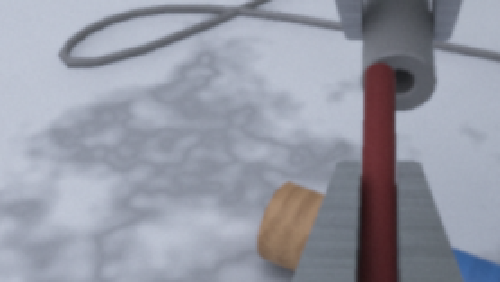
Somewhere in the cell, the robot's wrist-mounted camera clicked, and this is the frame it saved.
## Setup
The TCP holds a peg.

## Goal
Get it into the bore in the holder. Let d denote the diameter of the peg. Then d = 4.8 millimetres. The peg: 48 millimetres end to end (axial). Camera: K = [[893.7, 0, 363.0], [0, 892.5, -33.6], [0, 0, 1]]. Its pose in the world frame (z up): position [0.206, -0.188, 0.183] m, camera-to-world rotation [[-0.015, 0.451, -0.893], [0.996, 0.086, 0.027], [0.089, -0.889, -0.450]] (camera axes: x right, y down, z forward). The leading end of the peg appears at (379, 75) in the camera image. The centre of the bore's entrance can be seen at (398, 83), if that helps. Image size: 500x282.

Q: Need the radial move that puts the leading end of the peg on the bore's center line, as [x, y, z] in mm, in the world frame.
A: [-0.2, 3.3, -3.4]
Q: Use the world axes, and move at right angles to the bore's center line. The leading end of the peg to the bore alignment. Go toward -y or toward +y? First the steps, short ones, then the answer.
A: Move to the right ≈ 3.0 mm, along [0.01, 0.99, 0.11]
Move further from the camera ≈ 3.7 mm, along [-0.06, 0.11, -0.99]
y: 3.0 × 0.99 + 3.7 × 0.11 = 3.4 mm
Answer: +y
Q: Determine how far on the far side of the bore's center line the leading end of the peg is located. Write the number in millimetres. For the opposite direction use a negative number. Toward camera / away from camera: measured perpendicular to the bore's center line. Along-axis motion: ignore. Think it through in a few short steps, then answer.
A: Tip at (379, 75), bore at (398, 83)
Gap along the axis ≈ 2.6 mm
Pushed straight in, it lands at (379, 64)
Its miss has a component of 18.9 px nearer to the camera
Scale that way ≈ 5.08 px/mm
Offset = 18.9 / 5.08 = 3.7 mm
Answer: -3.7
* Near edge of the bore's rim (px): (398, 70)
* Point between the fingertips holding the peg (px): (378, 180)
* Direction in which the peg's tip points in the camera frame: [0.02, -0.51, 0.86]
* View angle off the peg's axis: 37°
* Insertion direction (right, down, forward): [0.02, -0.51, 0.86]
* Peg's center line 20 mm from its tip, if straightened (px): (379, 165)
